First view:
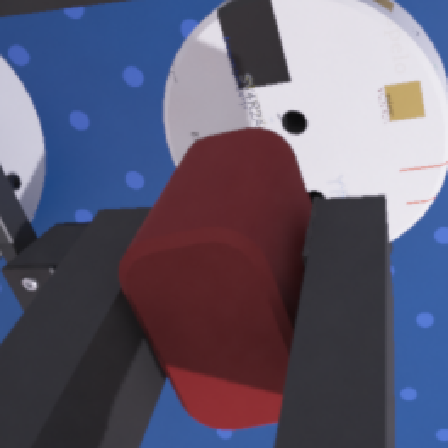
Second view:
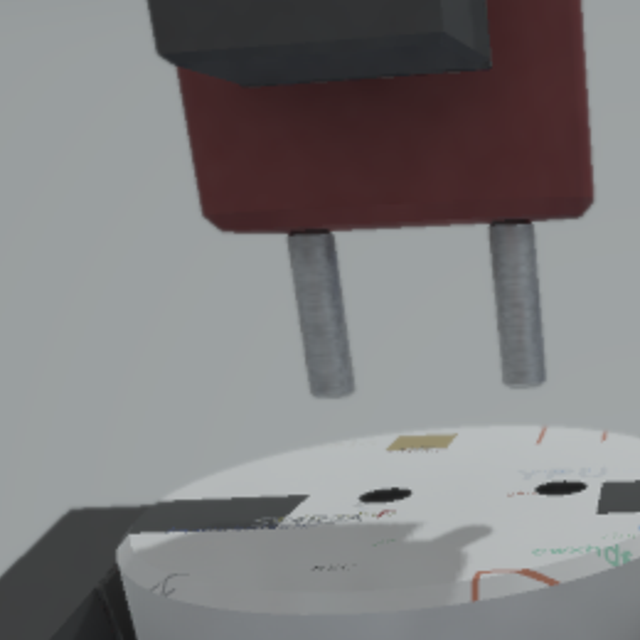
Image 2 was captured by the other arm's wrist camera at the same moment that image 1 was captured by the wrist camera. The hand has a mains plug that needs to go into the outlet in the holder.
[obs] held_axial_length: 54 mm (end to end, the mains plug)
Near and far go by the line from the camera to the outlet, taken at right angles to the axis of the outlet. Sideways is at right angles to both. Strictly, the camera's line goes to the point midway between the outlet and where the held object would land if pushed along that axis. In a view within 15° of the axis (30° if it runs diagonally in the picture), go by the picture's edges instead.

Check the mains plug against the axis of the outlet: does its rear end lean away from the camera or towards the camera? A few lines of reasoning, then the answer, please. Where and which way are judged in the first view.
Tip at (272, 180)
50 mm back along its center line: (225, 325)
If it were straight, that would be at (204, 329)
The difference has a component of 10.9 px towards the camera
At about 5.23 px/mm, that's 10.9 / 5.23 = 2.1 mm
Its rear end leans asin(2.1 / 50) = 2° that way, so its tip points away from the camera
Final answer: Towards
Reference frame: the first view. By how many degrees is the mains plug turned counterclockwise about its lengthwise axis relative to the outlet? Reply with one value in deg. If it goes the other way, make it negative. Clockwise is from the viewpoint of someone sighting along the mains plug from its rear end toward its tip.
3
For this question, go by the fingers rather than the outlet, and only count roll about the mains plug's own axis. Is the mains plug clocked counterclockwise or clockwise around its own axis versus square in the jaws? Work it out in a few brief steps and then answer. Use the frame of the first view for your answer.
Across its tip, its midline runs from (262, 182) to (281, 178)
Square in the fingers, that would run from (261, 180) to (282, 179)
So it's rolled about 9° counterclockwise
Final answer: Counterclockwise
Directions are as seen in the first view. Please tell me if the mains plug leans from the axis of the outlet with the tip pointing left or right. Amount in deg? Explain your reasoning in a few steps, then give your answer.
Tip at (272, 180)
50 mm back along its center line: (225, 325)
If it were straight, that would be at (204, 329)
The difference has a component of 18.6 px right
At about 7.0 px/mm, that's 18.6 / 7.0 = 2.7 mm
Its rear end leans asin(2.7 / 50) = 3° that way, so its tip points left
Final answer: 3° left
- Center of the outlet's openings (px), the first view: (305, 163)
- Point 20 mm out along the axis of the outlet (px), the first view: (288, 205)
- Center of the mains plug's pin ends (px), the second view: (429, 391)
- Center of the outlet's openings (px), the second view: (473, 491)
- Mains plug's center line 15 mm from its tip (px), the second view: (411, 232)
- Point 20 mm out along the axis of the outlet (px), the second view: (450, 300)
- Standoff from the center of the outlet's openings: 11.8 mm
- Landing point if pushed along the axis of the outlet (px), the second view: (444, 505)
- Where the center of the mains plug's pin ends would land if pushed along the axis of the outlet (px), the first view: (282, 156)
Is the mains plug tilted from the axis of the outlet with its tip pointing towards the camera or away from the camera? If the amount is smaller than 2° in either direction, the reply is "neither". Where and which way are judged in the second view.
Towards
